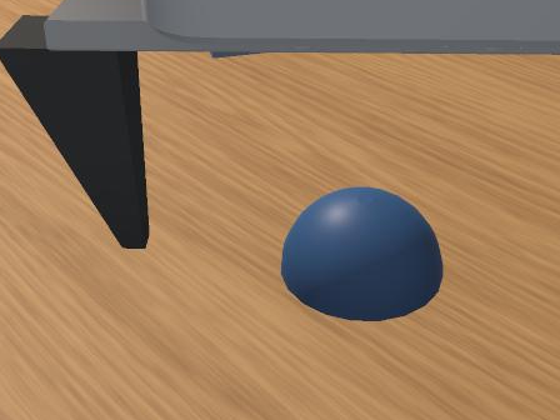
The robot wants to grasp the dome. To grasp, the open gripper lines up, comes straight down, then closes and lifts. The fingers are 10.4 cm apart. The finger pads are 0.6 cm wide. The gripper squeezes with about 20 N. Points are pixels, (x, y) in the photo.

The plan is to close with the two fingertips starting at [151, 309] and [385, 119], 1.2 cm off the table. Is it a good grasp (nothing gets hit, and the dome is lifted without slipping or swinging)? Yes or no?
No
